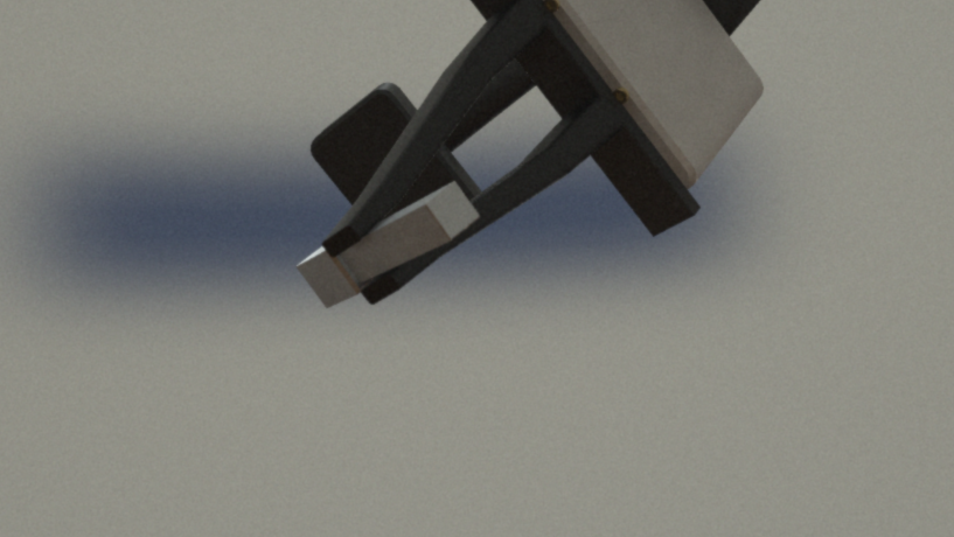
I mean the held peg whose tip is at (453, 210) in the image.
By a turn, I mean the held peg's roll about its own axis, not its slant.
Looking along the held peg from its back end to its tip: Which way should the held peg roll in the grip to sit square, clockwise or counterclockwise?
Clockwise
